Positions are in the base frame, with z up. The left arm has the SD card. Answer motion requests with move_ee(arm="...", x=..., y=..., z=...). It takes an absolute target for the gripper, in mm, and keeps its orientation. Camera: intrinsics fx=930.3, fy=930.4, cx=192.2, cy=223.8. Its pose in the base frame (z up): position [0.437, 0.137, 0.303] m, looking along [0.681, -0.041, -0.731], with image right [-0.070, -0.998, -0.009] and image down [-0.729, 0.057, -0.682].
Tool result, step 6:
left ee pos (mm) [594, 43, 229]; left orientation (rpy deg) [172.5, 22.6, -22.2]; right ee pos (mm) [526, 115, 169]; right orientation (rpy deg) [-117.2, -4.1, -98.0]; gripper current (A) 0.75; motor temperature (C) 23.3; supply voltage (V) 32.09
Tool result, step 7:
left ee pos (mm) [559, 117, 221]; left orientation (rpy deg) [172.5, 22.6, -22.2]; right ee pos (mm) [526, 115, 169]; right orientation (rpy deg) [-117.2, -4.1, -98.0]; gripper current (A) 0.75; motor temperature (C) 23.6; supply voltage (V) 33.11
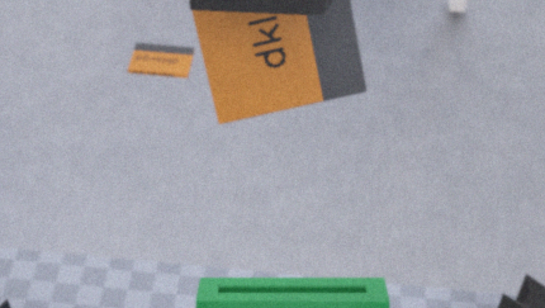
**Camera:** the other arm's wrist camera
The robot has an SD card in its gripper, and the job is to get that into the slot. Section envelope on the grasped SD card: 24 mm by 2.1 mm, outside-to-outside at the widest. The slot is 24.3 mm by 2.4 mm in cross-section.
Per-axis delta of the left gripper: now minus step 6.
[-35, 74, -8]
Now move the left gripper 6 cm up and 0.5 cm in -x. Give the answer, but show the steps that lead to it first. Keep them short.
Now at [559, 117, 221]
Move by [-5, 0, 60]
x: 559 - 5 = 554
y: 117 + 0 = 117
z: 221 + 60 = 281
Final answer: move_ee(arm="left", x=554, y=117, z=281)
